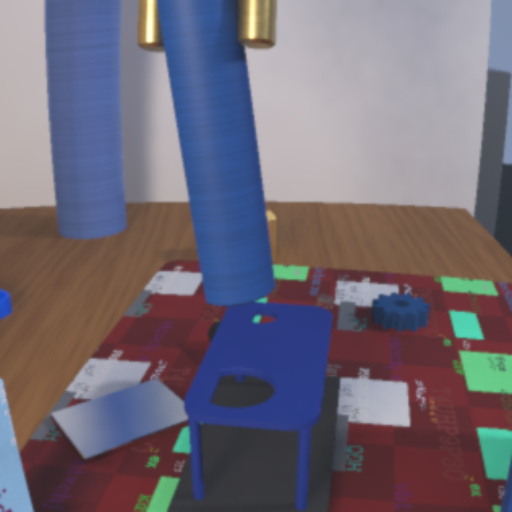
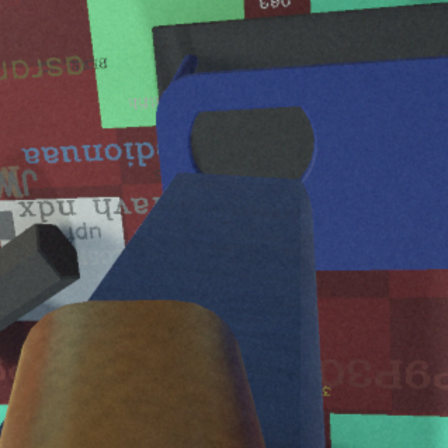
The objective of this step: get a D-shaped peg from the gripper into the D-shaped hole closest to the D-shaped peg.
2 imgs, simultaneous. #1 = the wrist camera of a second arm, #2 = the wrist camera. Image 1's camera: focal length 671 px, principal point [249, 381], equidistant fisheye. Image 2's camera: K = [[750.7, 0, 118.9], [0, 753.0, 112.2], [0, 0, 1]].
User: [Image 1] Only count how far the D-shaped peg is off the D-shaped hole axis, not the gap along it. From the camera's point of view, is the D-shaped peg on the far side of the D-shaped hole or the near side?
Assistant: The near side
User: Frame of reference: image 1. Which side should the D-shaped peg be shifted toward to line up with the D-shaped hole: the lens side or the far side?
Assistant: the far side
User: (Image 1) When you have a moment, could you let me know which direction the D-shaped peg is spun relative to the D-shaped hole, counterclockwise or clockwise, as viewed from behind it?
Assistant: Clockwise
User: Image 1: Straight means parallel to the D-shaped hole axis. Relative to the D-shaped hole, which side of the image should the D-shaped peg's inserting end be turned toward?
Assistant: Left
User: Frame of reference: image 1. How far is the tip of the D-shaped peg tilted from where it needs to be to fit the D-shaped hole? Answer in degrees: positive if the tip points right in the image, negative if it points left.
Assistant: +7°
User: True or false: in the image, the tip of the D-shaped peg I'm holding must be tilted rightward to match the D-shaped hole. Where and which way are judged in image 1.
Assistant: False
